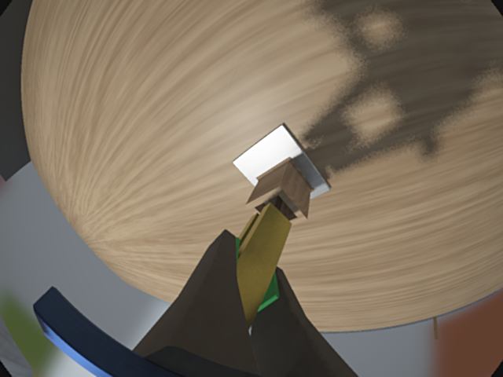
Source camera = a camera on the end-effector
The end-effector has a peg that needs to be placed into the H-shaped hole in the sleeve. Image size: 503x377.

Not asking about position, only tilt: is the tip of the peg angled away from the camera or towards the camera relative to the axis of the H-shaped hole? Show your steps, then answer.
If it were straight, the peg would be seen about 47° from end-on
It's seen about 43° from end-on
Its tail end leans 47 - 43 = 4° towards the camera, so its tip points away from the camera
So: away

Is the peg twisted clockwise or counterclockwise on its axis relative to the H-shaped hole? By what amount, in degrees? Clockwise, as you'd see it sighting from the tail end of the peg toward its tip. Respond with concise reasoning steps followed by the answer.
Across its tip, its midline runs from (261, 210) to (281, 228)
Matched to the H-shaped hole, that would run from (262, 209) to (279, 229)
So it's rolled about 9° counterclockwise
So: 9° counterclockwise

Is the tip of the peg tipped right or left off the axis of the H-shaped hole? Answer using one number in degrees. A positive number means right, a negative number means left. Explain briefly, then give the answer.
Tip at (271, 219)
30 mm back along its center line: (251, 259)
If it were straight, that would be at (255, 263)
The difference has a component of 5.5 px left
At about 2.18 px/mm, that's 5.5 / 2.18 = 2.5 mm
Its tail end leans asin(2.5 / 30) = 5° that way, so its tip points right
So: 5

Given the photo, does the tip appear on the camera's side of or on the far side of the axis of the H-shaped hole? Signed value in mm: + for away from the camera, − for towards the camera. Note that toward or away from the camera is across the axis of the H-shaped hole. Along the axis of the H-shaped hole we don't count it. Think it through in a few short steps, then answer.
Tip at (271, 219), H-shaped hole at (275, 212)
Gap along the axis ≈ 9.1 mm
Pushed straight in, it lands at (275, 209)
Its miss has a component of 2.8 px towards the camera
Scale that way ≈ 1.2 px/mm
Offset = 2.8 / 1.2 = 2.3 mm
So: -2.3

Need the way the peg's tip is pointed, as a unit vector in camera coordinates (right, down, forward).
[0.38, -0.49, 0.79]
